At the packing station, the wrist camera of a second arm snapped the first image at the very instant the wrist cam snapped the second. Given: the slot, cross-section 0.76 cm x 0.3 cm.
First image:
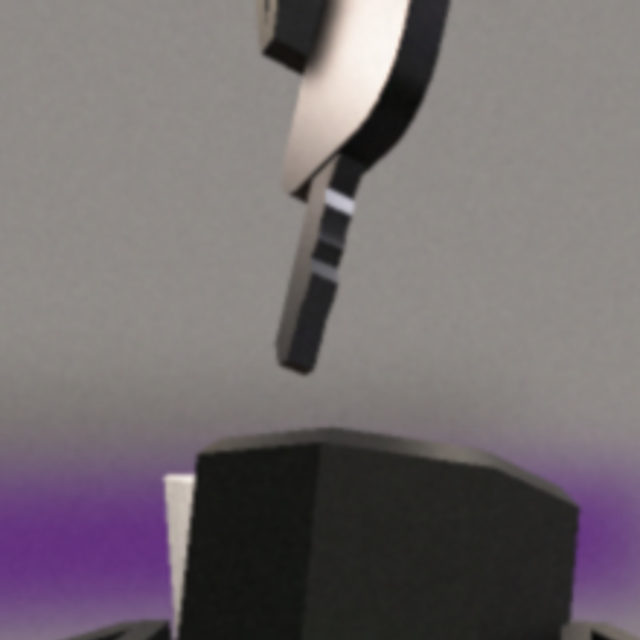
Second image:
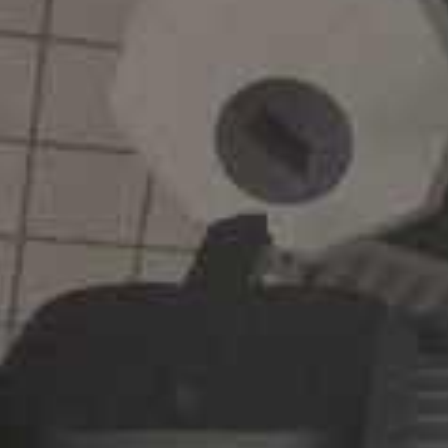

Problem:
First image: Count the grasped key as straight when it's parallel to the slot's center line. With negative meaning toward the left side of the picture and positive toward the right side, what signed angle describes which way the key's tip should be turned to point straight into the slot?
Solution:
+6°
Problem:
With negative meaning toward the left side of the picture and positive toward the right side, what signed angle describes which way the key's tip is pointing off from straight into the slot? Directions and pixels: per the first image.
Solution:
-6°
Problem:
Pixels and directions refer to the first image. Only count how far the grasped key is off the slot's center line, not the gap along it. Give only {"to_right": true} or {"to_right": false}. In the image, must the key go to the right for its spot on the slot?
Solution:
{"to_right": true}
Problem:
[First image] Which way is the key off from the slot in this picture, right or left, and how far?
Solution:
Left, 5.1 mm
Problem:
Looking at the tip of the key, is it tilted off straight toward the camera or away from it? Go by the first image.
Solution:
Toward
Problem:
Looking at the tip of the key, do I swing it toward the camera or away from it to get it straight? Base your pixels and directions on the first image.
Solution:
Away
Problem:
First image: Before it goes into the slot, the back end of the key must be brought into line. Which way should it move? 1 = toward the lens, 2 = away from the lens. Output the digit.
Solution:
1
